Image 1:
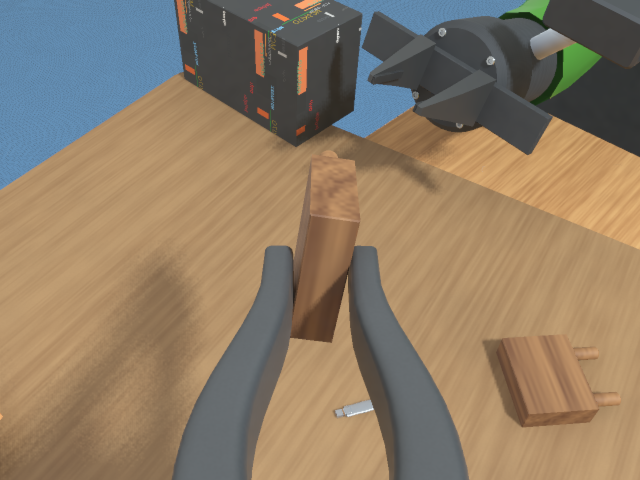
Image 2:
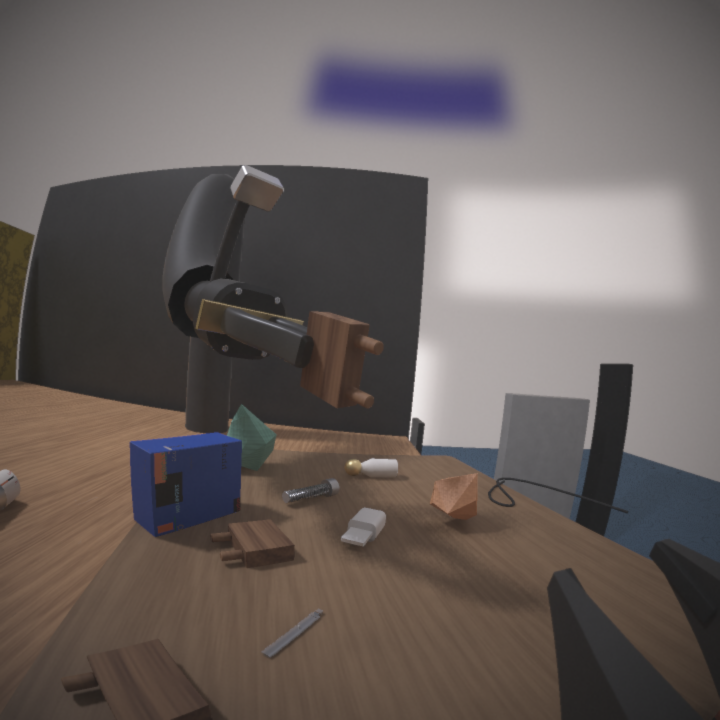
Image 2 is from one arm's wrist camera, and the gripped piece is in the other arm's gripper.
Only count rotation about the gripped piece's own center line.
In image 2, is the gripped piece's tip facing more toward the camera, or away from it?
Toward

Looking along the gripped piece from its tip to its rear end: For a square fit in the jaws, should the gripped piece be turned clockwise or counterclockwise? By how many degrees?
Clockwise, 9°

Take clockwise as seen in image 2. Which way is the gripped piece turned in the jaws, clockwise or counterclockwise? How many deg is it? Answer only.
Counterclockwise, 9°

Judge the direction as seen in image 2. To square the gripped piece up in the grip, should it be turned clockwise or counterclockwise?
Clockwise

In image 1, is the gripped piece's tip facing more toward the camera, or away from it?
Away

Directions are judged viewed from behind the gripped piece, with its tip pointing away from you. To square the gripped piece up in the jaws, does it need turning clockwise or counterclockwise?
Counterclockwise
